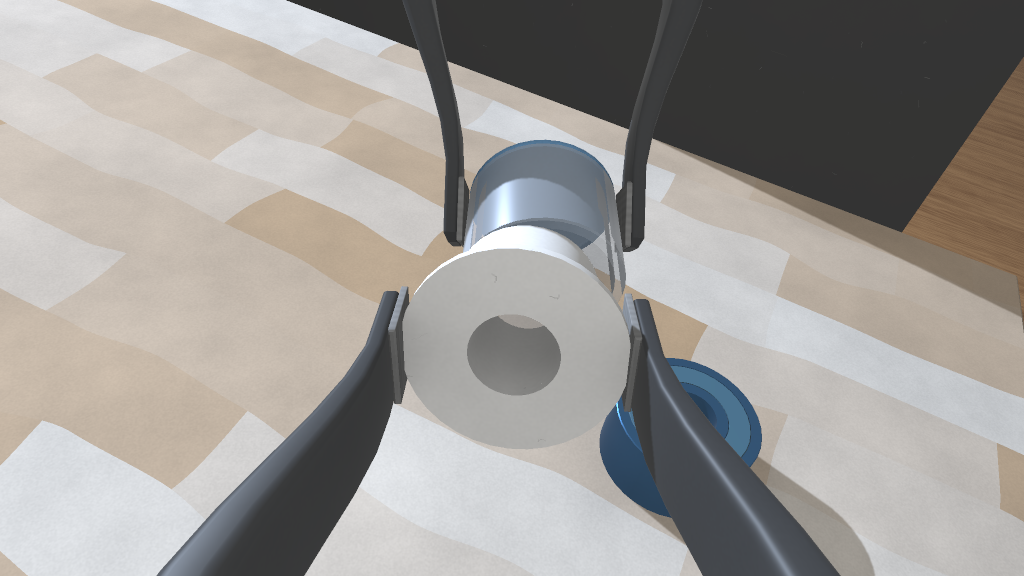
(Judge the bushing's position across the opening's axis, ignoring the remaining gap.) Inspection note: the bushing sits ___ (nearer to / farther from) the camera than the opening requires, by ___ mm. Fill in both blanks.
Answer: Nearer to, 2.1 mm

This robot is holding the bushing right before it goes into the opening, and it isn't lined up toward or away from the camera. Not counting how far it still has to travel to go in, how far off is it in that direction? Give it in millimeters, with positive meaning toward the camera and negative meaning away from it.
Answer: +2.1 mm

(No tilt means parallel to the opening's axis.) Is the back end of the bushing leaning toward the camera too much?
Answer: Yes

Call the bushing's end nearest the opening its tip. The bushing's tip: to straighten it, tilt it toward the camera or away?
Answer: Toward, by 19°.

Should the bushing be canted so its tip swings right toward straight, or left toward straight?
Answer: Left

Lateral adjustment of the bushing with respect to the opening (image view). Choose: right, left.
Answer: Right

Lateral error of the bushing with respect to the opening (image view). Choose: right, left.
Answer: Left

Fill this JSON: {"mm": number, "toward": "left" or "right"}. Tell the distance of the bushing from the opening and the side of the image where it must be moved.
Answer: {"mm": 3.4, "toward": "right"}
